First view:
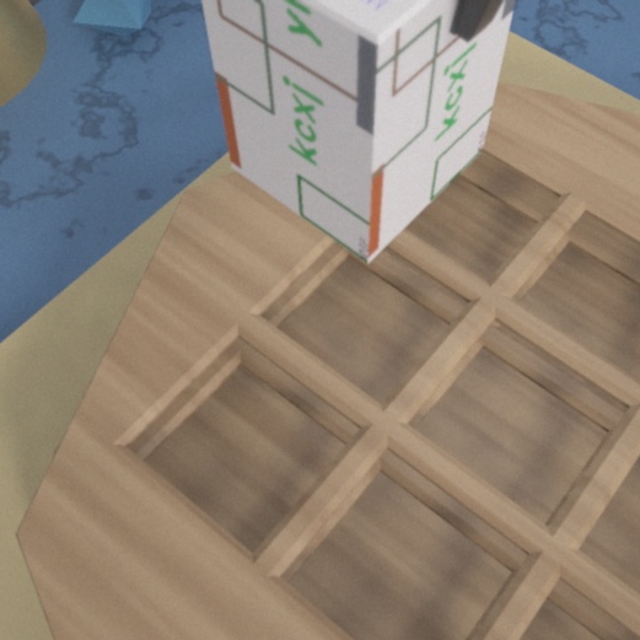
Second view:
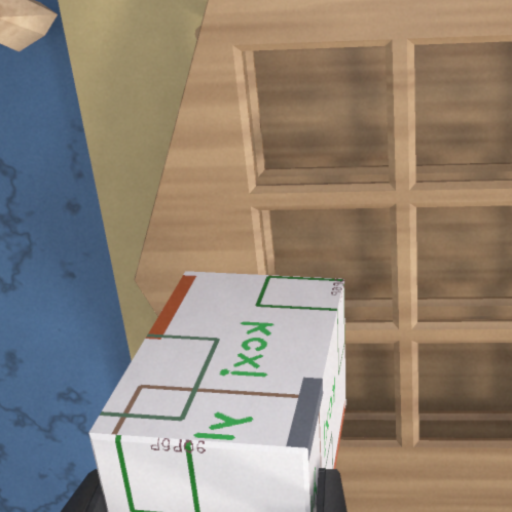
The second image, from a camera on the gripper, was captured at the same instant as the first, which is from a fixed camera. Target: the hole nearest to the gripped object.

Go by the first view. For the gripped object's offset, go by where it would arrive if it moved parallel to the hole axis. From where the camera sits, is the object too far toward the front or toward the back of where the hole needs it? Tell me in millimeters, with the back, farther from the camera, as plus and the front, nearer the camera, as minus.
+8 mm
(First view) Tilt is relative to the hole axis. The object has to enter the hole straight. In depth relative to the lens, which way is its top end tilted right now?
Toward the lens
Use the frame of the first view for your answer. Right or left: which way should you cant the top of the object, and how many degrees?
Right, 4 degrees
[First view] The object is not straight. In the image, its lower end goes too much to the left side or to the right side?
right
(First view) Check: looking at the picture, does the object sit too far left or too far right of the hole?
Too far left
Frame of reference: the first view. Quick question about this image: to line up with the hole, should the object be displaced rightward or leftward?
It should be displaced rightward.
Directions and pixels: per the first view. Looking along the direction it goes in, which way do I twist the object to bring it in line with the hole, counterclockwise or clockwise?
Twist it 3° counterclockwise.
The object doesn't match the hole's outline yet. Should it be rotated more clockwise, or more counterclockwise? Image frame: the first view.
It should be rotated more counterclockwise.
